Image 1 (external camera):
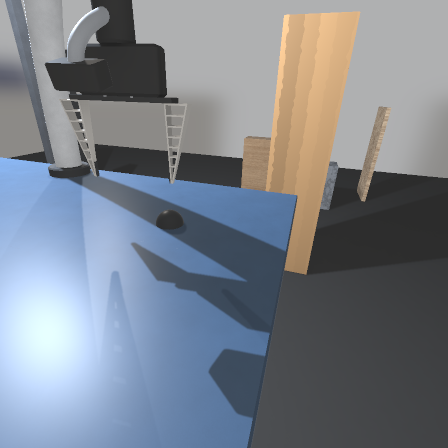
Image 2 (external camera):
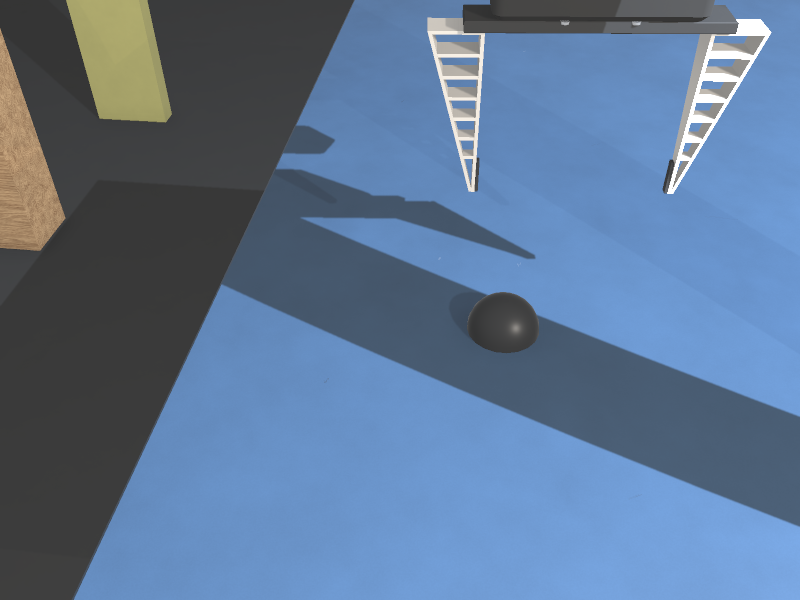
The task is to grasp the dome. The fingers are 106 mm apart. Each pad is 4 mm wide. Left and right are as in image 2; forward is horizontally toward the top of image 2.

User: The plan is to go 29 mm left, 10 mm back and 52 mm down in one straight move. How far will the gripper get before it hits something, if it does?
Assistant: All the way
